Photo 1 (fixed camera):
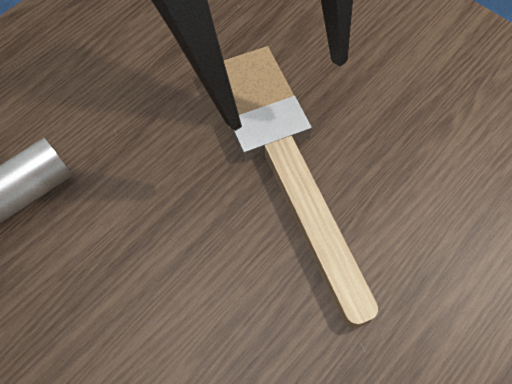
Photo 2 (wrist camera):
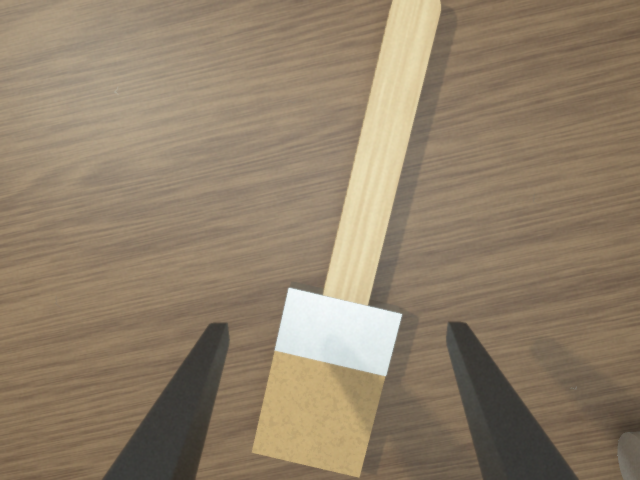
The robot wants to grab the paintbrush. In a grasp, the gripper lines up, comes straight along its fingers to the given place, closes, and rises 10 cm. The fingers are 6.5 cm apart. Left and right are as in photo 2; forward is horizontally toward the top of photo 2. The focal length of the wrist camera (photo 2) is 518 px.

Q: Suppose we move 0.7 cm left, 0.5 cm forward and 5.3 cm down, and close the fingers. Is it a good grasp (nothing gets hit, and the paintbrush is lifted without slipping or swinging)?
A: Yes.

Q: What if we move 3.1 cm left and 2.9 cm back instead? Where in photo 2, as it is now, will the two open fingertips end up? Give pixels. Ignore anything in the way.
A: [132, 421] and [343, 422]
